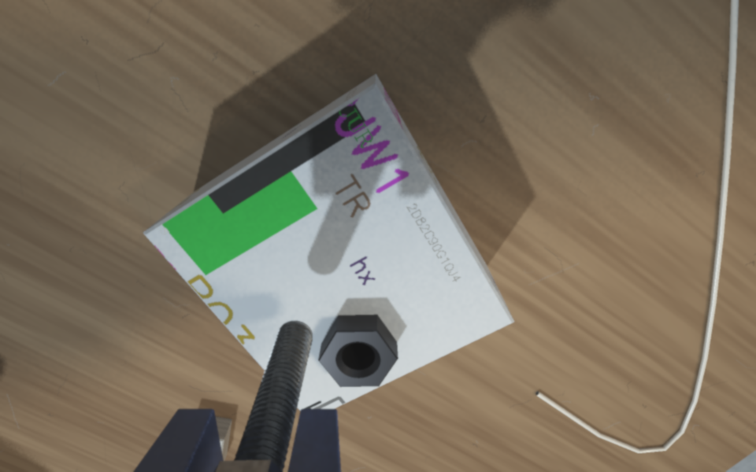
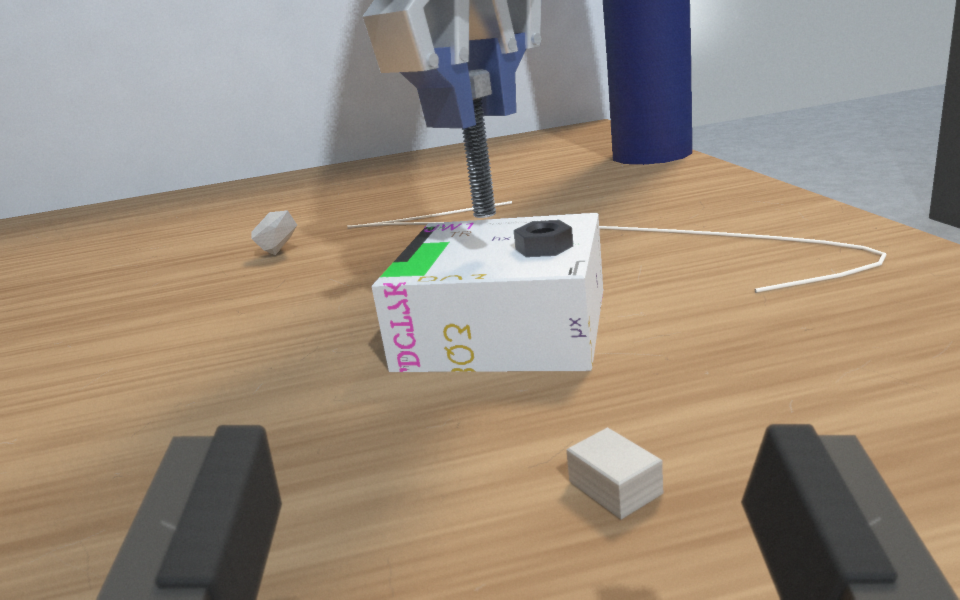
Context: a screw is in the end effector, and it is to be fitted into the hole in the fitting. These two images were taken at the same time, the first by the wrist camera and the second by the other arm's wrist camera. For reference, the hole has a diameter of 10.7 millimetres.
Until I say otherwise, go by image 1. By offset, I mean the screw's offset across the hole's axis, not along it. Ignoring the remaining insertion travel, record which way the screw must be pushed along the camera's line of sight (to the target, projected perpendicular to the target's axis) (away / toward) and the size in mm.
Away, 13.1 mm
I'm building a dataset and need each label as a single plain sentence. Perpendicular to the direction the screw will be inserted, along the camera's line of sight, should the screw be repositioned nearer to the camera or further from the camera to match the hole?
It should be repositioned further from the camera.
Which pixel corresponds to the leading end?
(295, 334)
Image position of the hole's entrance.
(358, 360)
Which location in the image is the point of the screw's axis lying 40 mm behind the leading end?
(262, 452)
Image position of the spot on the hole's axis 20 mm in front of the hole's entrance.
(355, 407)
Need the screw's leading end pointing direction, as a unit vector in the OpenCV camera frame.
[0.00, -0.39, 0.92]
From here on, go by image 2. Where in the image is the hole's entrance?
(542, 228)
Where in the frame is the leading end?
(485, 214)
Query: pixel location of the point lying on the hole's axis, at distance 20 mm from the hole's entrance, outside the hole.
(537, 182)
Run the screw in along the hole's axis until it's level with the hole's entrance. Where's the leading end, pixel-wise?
(487, 235)
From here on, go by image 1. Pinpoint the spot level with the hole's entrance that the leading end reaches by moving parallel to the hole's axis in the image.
(301, 316)
